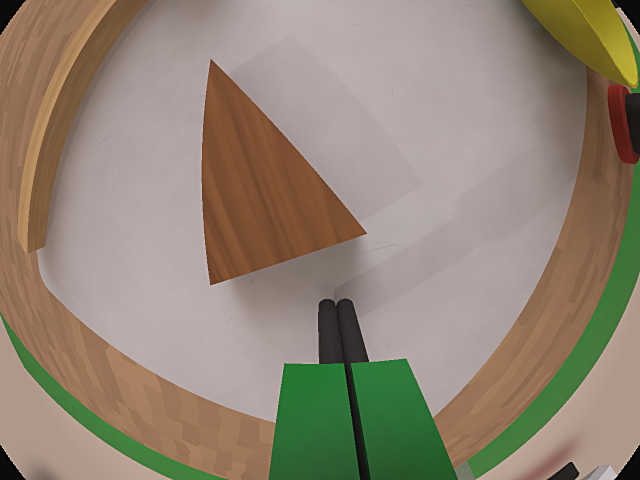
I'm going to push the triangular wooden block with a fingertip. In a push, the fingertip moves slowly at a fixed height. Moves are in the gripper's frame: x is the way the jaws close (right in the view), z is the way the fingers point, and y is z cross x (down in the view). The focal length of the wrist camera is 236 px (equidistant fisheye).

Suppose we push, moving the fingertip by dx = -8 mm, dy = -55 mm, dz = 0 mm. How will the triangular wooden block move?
It slides, and turns counterclockwise by about 25° (seen from above).

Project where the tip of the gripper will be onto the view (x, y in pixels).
[319, 199]

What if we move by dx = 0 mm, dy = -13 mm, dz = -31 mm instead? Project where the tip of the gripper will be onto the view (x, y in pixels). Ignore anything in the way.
[343, 331]

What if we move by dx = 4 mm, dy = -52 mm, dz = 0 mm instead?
[349, 207]

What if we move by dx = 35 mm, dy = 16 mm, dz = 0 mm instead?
[398, 336]

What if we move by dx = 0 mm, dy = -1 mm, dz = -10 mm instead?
[337, 326]

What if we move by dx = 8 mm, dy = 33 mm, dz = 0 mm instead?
[346, 361]
